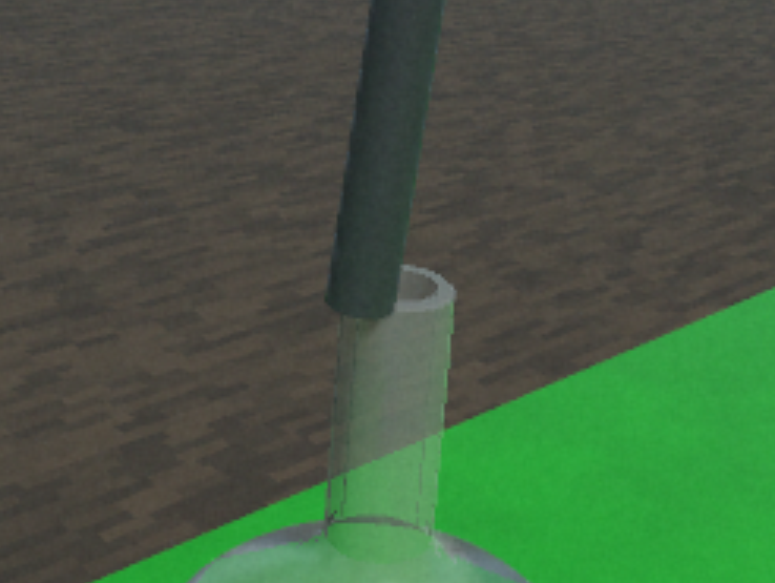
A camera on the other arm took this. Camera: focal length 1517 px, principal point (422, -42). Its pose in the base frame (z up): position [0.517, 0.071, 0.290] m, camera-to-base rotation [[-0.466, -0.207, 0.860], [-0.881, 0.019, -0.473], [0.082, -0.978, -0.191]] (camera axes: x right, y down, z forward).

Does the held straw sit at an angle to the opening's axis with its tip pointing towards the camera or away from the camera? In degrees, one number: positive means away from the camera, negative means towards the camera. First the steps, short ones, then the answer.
Tip at (359, 303)
20 mm back along its center line: (387, 130)
If it were straight, that would be at (373, 128)
The difference has a component of 0.6 px towards the camera
At about 2.84 px/mm, that's 0.6 / 2.84 = 0.2 mm
Its back end leans asin(0.2 / 20) = 1° that way, so its tip points away from the camera
=> 1
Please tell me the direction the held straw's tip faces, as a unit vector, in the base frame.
[0.04, 0.06, -1.00]
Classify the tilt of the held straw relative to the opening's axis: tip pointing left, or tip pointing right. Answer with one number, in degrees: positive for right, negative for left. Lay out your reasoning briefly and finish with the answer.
Tip at (359, 303)
20 mm back along its center line: (387, 130)
If it were straight, that would be at (373, 128)
The difference has a component of 13.7 px right
At about 9.35 px/mm, that's 13.7 / 9.35 = 1.5 mm
Its back end leans asin(1.5 / 20) = 4° that way, so its tip points left
=> -4
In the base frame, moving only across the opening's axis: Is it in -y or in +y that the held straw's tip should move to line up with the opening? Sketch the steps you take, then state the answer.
Move right ≈ 4.2 mm, along [-0.47, -0.88, 0.00]
Move away from the camera ≈ 6.8 mm, along [0.88, -0.47, 0.00]
y: 4.2 × -0.88 + 6.8 × -0.47 = -6.9 mm
=> -y
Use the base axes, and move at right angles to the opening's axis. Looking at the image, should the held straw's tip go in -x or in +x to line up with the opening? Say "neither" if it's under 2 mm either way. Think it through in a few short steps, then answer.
Move right ≈ 4.2 mm, along [-0.47, -0.88, 0.00]
Move away from the camera ≈ 6.8 mm, along [0.88, -0.47, 0.00]
x: 4.2 × -0.47 + 6.8 × 0.88 = 4.0 mm
=> +x
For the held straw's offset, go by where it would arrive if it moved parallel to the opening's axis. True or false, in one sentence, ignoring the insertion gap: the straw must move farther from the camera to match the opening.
True, it must move farther from the camera.
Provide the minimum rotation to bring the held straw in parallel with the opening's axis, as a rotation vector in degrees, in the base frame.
[-3, 3, 0]
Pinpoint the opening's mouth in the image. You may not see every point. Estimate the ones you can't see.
(399, 285)
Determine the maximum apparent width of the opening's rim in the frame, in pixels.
78 px
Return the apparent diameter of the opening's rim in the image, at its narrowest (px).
32 px
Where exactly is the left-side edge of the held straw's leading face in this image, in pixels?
(324, 297)
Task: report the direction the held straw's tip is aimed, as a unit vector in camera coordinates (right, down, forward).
[-0.15, 0.97, 0.20]
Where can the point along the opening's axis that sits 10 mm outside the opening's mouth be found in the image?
(406, 202)
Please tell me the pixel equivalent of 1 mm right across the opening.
8.8
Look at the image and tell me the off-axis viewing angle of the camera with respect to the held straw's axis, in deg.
65 degrees
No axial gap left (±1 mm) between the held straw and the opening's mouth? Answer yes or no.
Yes
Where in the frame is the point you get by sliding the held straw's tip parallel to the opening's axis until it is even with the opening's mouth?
(359, 306)
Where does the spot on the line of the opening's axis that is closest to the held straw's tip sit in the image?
(399, 281)
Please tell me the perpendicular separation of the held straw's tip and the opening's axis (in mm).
8.0 mm
